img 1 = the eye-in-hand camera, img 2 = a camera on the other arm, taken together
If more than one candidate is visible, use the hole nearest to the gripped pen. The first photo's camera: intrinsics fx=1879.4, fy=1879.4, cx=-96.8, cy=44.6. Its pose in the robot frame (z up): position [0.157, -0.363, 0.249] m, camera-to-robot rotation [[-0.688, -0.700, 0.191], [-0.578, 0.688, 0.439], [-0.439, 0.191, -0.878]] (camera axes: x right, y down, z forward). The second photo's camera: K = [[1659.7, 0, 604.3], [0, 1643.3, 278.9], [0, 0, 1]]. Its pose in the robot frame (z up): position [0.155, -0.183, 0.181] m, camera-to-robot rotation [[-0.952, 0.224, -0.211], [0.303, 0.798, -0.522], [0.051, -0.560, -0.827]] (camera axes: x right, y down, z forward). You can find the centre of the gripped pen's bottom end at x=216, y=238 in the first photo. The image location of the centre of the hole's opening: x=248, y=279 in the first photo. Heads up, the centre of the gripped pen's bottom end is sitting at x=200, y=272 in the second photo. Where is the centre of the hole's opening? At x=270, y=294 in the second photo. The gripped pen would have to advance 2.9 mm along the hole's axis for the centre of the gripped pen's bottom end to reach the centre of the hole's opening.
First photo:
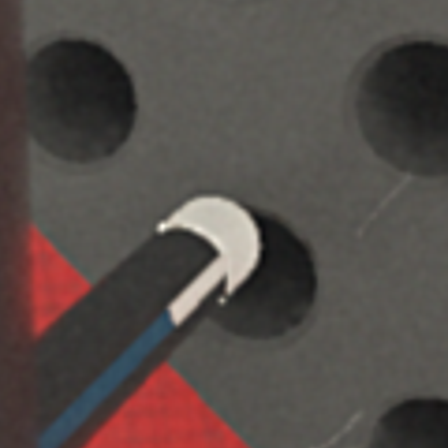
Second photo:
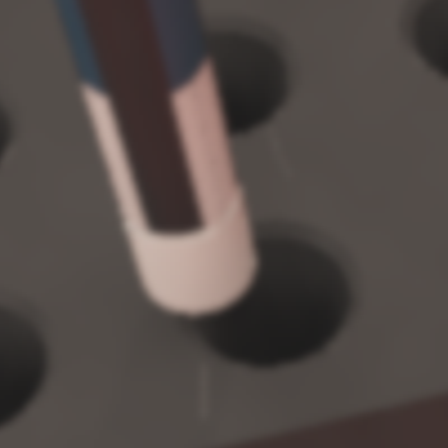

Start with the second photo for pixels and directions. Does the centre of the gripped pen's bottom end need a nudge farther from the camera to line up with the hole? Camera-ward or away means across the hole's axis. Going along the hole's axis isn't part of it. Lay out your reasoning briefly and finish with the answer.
The second photo: leading end at x=200, y=272, hole at x=270, y=294
The first photo: leading end at x=216, y=238, hole at x=248, y=279
Let g be the gap along the axis, d the offset away from the second photo's camera, and s the offset to the right in the second photo
s ≈ -5.8 mm
In the second photo it looks 3.3 mm out along the axis: 0.56 g + 0.83 d + 0.03 s = 3.3
In the first photo it looks -1.0 mm out along the axis: 0.41 g - 0.91 d + 0.05 s = -1.0
Solving: g = 3.0 mm, d = 2.1 mm
So: No
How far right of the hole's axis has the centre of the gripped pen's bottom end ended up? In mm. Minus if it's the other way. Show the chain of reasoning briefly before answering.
Leading end at x=200, y=272, hole at x=270, y=294
Gap along the axis ≈ 2.9 mm
Pushed straight in, it lands at x=205, y=289
Its miss has a component of 62.2 px left
Scale that way ≈ 10.8 px/mm
Offset = 62.2 / 10.8 = 5.8 mm
So: -5.8
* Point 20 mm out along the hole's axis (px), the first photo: x=195, y=337
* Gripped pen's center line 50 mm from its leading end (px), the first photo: x=53, y=396
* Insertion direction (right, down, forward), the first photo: [0.44, -0.19, 0.88]
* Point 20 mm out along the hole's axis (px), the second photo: x=242, y=164
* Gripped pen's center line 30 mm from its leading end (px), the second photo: x=142, y=58
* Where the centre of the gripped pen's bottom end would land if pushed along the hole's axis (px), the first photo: x=224, y=231
